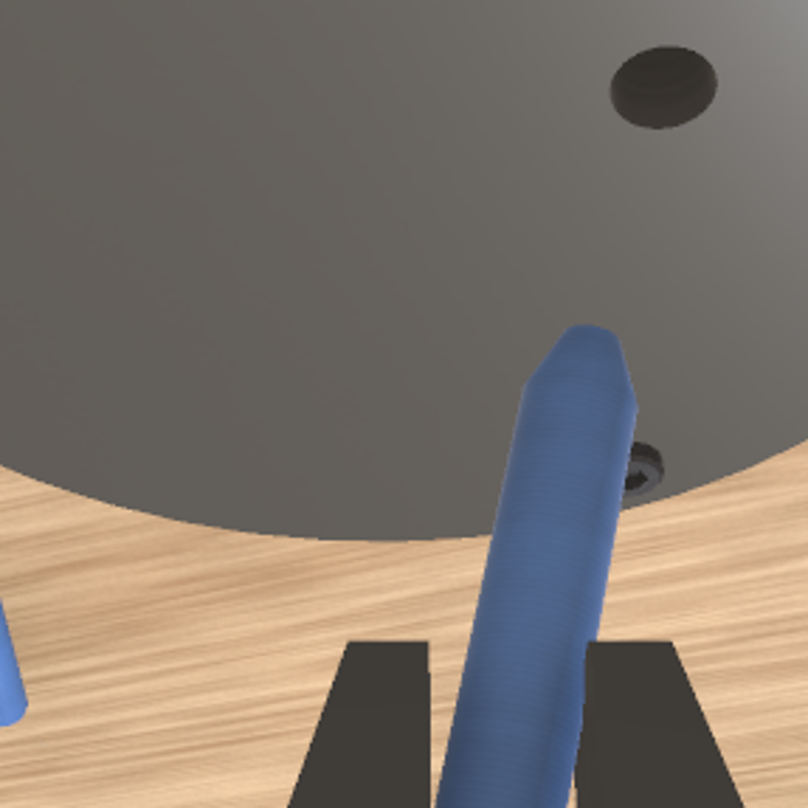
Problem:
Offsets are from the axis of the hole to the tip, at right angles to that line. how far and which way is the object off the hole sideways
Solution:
5.6 mm left
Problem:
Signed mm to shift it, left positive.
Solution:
-5.6 mm
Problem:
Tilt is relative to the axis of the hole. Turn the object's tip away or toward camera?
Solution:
away
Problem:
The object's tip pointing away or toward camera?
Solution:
toward
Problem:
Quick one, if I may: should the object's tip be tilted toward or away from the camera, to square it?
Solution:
Away
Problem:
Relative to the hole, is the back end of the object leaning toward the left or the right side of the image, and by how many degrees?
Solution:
Toward the left side, 14 degrees
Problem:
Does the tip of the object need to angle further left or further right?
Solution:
Further left
